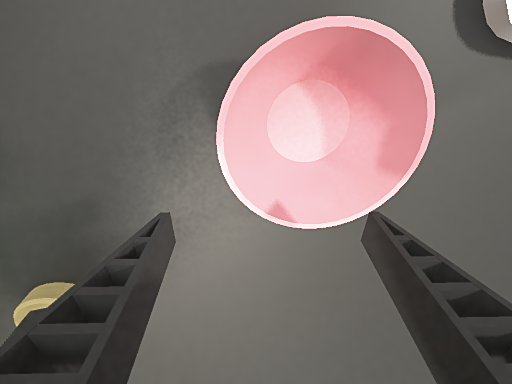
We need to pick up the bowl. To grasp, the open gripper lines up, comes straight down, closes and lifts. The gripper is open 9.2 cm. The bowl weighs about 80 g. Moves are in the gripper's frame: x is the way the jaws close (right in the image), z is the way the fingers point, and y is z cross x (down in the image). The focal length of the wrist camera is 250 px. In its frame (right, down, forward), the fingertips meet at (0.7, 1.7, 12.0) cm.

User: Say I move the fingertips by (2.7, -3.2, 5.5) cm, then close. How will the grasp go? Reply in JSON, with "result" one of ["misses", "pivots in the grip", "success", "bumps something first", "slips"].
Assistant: {"result": "bumps something first"}

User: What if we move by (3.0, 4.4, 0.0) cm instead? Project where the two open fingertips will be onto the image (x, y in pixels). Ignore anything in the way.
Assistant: (238, 287) and (397, 285)
